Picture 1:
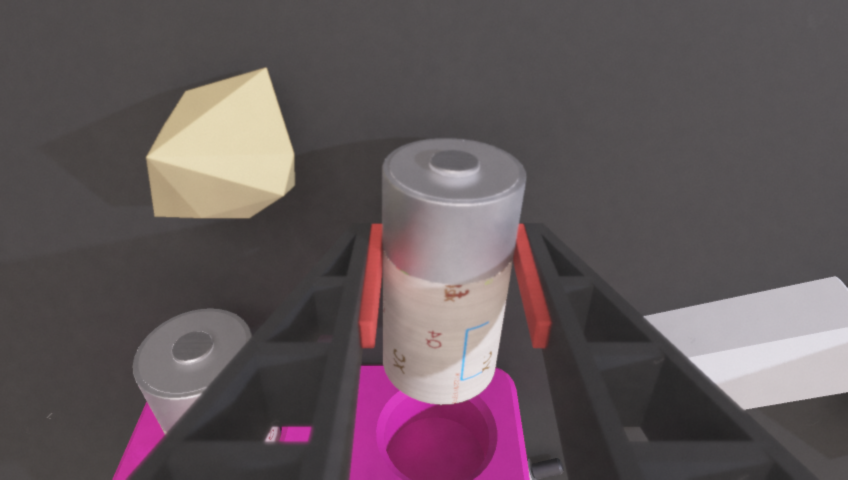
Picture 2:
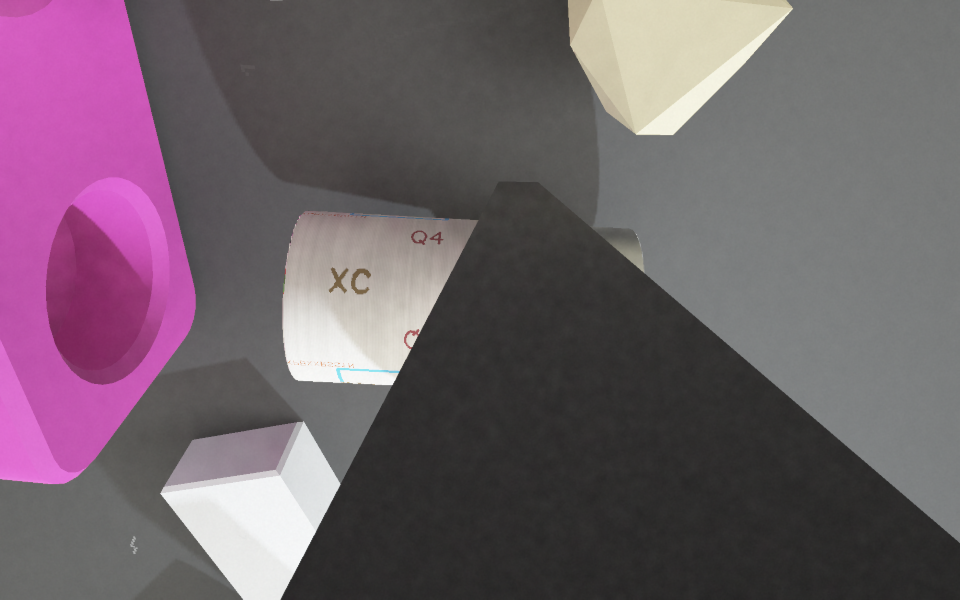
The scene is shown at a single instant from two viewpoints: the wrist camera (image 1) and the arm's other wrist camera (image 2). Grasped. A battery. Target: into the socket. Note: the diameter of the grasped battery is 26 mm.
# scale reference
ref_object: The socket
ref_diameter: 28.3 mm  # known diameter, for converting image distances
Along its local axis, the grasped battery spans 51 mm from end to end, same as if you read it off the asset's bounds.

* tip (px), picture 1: (438, 359)
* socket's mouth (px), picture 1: (436, 430)
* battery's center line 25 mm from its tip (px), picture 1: (445, 275)
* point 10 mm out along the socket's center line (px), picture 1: (437, 409)
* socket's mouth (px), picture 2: (116, 281)
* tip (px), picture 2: (302, 295)
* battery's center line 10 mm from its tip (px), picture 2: (367, 298)
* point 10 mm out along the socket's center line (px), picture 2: (177, 286)
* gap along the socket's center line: 30.0 mm
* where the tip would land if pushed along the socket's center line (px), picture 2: (116, 281)
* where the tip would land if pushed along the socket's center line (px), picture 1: (436, 430)
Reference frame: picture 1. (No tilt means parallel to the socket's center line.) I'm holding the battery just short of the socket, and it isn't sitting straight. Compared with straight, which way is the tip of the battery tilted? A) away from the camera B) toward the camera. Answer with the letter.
B
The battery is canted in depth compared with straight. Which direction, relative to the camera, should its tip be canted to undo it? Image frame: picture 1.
Away from the camera
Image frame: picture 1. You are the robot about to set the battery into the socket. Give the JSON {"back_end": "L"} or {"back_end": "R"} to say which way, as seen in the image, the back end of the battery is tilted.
{"back_end": "R"}
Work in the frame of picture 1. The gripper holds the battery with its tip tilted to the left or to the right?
The tip is tilted to the left.
